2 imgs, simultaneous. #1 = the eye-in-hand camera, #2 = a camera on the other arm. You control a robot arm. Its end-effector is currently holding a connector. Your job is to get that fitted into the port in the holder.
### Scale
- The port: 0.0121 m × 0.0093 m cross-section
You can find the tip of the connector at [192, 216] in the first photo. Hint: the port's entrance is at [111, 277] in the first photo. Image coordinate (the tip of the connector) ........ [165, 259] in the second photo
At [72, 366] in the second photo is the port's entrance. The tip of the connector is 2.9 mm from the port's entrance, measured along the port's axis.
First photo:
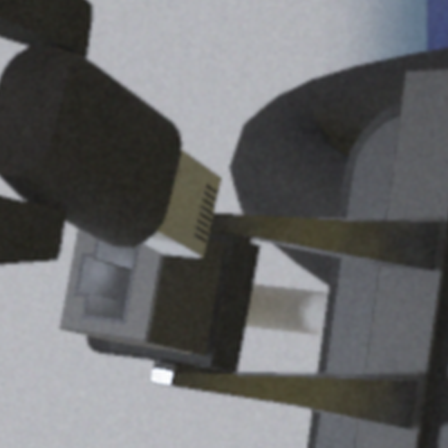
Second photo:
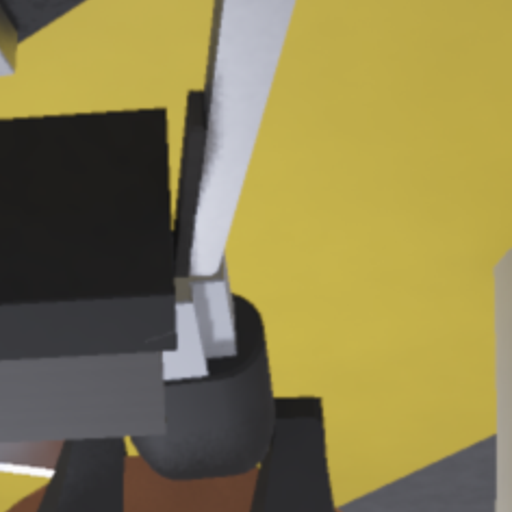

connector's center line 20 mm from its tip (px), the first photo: [118, 169]
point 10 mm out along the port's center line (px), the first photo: [70, 266]
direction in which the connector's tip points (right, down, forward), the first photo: [0.60, 0.21, 0.77]
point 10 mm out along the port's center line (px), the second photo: [80, 421]
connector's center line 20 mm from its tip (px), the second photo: [187, 359]
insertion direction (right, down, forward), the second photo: [-0.10, -0.47, -0.88]
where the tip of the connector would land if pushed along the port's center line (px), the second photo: [165, 241]
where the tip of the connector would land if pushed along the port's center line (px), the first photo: [203, 221]
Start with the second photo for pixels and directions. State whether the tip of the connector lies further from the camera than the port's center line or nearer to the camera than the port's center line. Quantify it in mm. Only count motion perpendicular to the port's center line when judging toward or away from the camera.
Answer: 14 mm further
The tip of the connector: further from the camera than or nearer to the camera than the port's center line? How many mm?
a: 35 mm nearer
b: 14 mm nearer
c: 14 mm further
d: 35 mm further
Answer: c
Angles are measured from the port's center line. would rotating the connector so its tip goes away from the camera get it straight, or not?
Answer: yes
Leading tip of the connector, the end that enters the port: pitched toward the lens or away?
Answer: Toward the lens
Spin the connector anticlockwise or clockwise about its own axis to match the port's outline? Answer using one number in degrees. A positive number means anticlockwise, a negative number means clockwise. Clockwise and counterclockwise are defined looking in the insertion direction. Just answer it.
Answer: 0
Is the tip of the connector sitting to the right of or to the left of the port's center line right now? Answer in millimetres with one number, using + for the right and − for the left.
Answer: 10
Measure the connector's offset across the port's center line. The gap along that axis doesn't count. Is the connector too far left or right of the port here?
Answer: right
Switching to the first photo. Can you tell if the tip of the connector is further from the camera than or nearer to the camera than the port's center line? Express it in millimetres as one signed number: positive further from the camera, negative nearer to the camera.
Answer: -12
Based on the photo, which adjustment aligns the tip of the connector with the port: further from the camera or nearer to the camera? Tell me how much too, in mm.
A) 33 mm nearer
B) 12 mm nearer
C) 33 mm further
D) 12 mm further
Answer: D
